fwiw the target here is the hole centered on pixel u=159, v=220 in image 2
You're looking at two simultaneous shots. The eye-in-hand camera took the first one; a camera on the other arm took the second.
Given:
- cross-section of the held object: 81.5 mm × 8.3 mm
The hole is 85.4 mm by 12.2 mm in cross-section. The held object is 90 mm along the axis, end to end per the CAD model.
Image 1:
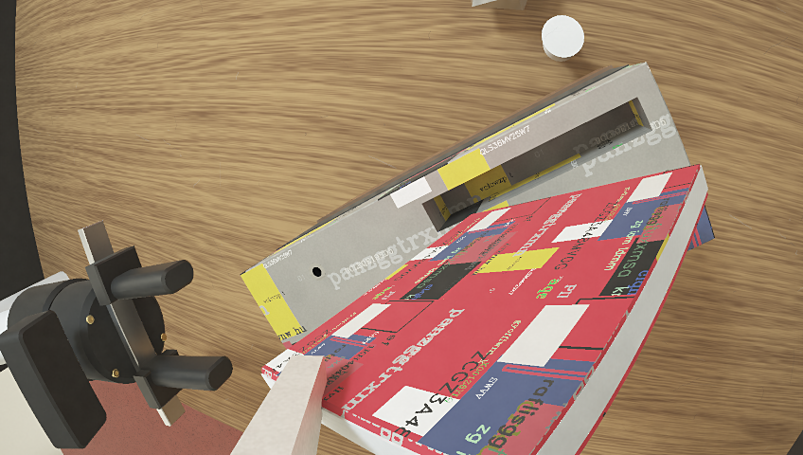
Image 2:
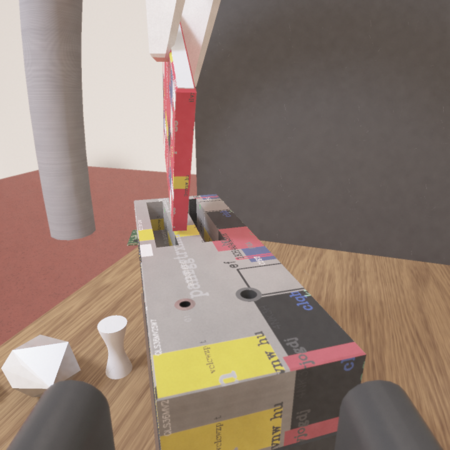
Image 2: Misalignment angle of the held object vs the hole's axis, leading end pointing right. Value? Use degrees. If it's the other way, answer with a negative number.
-3

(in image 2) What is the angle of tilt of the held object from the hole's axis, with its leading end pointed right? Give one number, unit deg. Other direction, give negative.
-3

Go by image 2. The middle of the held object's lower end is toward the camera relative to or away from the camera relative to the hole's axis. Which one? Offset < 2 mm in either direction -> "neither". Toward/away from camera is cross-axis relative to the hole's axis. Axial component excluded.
away

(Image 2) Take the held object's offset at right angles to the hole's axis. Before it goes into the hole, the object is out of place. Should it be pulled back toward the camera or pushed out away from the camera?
Pulled back

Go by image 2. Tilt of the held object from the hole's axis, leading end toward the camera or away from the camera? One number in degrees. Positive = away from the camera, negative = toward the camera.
30

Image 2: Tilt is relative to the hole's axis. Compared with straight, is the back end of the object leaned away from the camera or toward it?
Toward the camera

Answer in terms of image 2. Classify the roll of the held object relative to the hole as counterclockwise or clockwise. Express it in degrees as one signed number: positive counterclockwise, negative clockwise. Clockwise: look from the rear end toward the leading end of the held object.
-4

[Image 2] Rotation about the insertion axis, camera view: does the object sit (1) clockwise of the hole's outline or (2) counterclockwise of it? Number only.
1
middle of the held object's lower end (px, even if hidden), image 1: (574, 203)
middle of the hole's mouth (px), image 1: (534, 167)
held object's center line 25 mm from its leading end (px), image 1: (533, 245)
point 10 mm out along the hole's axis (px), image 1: (533, 173)
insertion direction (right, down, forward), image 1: [0.32, -0.30, 0.90]
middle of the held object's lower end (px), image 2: (173, 183)
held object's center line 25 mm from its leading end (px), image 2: (174, 154)
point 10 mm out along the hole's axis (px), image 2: (158, 205)
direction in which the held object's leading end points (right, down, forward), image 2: [-0.13, 0.62, 0.78]
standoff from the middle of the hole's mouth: 21.7 mm
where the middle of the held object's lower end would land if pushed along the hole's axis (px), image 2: (175, 214)
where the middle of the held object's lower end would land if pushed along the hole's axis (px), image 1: (570, 187)

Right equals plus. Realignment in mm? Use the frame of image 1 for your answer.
-13.0 mm
